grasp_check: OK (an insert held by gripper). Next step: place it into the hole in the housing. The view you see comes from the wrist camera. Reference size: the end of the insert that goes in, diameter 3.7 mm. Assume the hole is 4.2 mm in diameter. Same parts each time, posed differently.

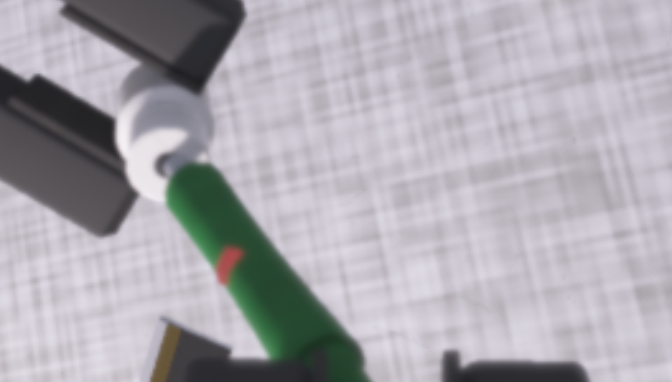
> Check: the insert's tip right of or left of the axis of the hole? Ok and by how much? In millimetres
right, 1 mm
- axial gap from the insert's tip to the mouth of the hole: 1 mm

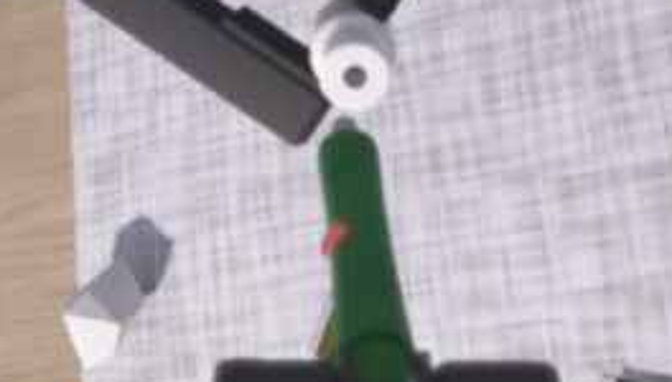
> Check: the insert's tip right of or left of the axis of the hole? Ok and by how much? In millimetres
left, 2 mm
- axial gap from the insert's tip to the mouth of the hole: 26 mm

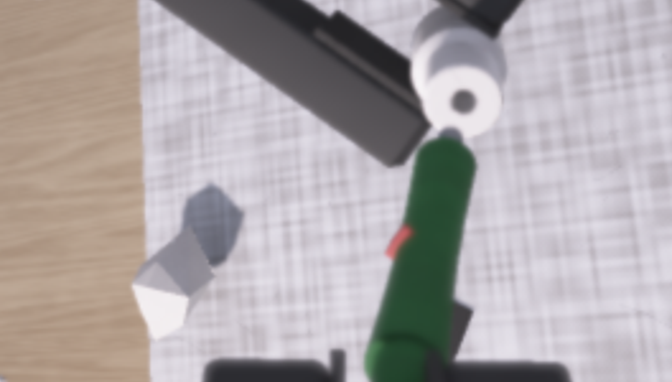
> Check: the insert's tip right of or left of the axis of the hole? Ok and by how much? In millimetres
left, 2 mm
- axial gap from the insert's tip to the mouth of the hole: 8 mm

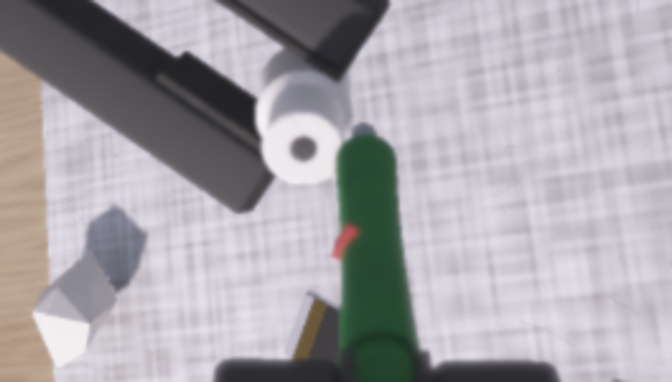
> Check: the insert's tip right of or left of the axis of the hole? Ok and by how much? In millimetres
right, 9 mm
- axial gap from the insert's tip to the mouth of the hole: 0 mm
